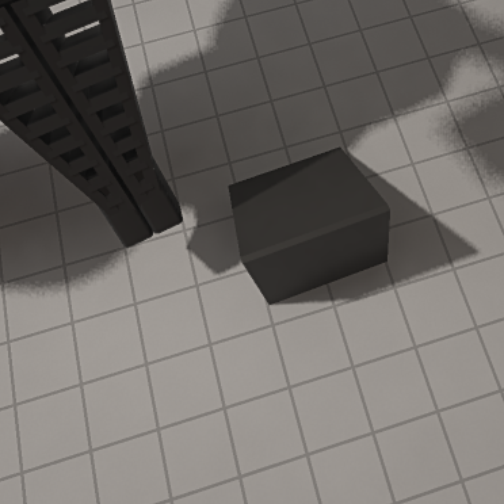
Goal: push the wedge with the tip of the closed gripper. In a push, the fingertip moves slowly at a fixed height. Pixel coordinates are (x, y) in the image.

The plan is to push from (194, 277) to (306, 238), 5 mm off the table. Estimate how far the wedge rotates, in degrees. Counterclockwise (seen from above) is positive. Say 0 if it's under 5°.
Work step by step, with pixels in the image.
In the image, it goes mostly right.
The center of mass is at (308, 224). Projected to the push's height, it's at (311, 235).
The push's line passes through the center of mass.
Pushing right, through the center of mass, slides it with almost no turn.
Answer: 0
